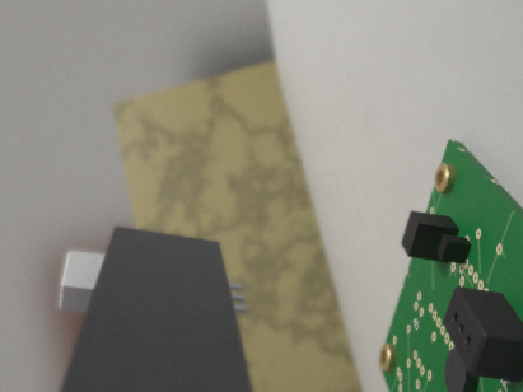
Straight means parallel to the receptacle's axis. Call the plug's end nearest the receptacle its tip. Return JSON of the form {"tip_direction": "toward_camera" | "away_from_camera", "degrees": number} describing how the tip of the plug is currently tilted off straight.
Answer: {"tip_direction": "away_from_camera", "degrees": 2.4}
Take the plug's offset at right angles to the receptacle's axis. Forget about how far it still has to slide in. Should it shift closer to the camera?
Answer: No
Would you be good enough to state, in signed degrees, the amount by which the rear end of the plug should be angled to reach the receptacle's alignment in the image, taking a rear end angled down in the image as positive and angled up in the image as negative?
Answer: -2.1°
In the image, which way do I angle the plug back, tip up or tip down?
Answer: Tip down
